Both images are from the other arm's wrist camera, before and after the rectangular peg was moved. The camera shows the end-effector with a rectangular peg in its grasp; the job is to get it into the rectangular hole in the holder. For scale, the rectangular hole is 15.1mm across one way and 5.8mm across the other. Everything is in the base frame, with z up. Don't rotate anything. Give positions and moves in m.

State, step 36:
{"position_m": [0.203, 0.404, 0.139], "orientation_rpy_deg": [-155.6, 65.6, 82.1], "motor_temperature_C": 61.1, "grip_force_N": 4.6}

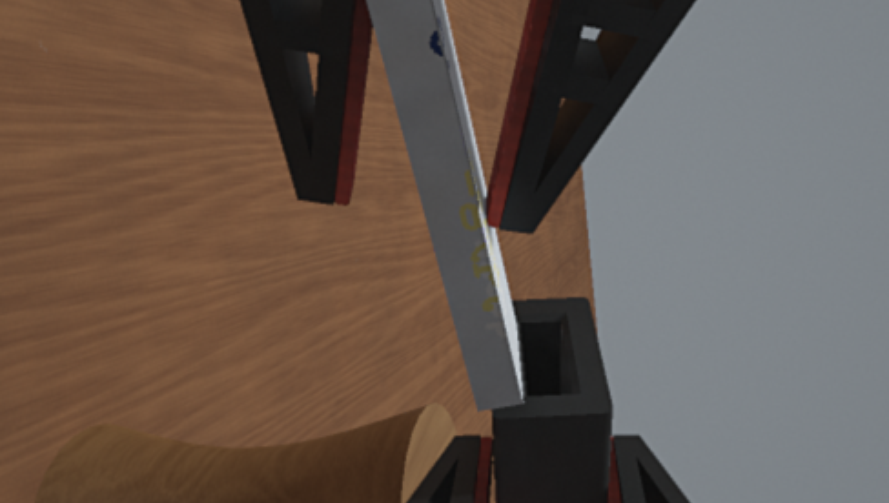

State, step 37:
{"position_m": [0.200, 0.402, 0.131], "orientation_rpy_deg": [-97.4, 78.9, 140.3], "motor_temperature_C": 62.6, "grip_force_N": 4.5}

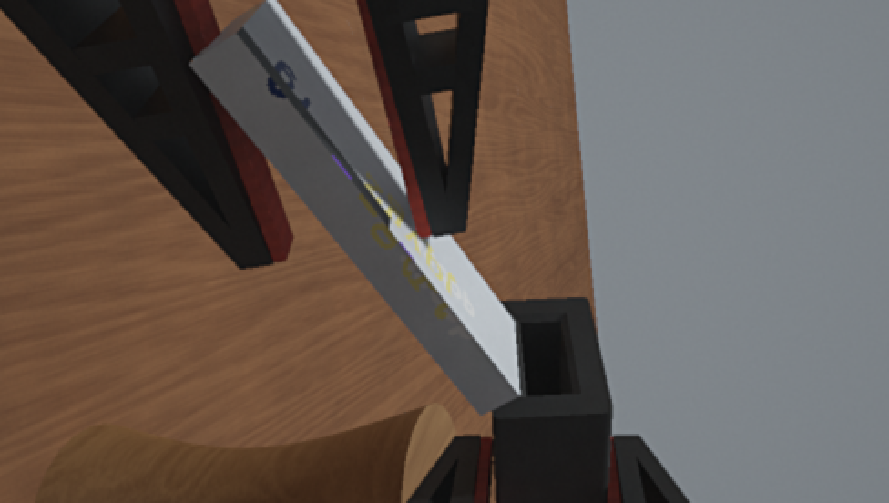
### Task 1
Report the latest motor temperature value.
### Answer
62.6 C
